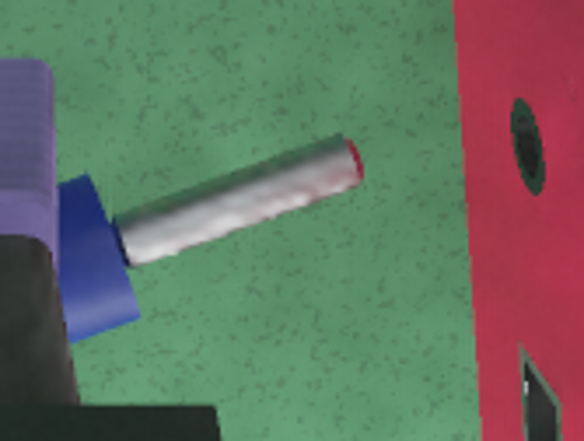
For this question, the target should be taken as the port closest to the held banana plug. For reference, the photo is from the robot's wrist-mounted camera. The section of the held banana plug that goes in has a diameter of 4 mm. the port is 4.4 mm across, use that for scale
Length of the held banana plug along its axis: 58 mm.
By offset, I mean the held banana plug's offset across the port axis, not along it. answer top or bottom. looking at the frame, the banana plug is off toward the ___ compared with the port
top
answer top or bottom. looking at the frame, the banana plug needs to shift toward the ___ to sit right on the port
bottom
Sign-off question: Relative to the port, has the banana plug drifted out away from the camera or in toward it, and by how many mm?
Out away from the camera, 2.9 mm
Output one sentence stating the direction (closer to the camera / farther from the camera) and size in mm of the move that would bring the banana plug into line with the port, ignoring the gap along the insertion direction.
Move it 2.9 mm closer to the camera.
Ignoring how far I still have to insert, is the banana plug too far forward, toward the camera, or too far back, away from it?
It's too far back.
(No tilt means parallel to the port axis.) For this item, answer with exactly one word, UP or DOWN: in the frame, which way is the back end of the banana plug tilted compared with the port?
DOWN
